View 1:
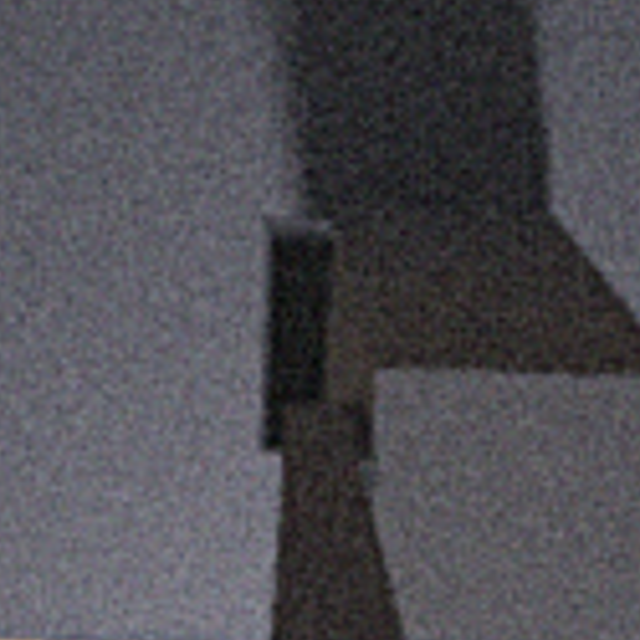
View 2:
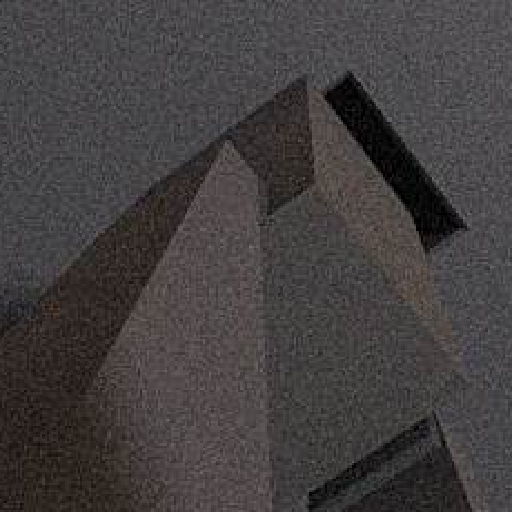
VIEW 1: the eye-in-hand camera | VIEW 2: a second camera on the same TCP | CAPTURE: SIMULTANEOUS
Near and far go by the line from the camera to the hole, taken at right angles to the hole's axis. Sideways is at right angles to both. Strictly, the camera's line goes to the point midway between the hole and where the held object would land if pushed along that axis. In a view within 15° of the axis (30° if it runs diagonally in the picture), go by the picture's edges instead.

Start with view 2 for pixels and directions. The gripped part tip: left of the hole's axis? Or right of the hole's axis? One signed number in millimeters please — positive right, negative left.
-7
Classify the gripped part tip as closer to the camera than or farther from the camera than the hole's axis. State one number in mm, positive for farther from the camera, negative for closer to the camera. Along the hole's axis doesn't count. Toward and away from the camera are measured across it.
-4
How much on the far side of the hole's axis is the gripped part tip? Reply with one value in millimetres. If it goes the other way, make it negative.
-4
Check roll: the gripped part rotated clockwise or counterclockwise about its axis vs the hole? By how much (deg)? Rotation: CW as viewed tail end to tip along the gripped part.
clockwise, 1°
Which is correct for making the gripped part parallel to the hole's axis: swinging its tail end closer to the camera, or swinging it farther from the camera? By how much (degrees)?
closer, 1°
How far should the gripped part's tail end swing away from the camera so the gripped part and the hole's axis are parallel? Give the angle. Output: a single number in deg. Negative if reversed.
-1
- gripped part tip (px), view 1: (438, 318)
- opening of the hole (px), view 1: (386, 339)
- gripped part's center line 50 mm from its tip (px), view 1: (492, 451)
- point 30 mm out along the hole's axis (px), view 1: (411, 415)
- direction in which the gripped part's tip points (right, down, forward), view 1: [0.06, -0.32, 0.95]
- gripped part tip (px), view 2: (286, 198)
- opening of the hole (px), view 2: (328, 212)
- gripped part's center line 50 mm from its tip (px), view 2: (286, 305)
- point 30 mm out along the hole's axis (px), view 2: (335, 267)
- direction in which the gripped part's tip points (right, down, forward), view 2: [-0.03, -0.35, 0.94]
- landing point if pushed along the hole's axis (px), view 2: (286, 195)
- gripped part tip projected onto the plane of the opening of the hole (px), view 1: (436, 313)
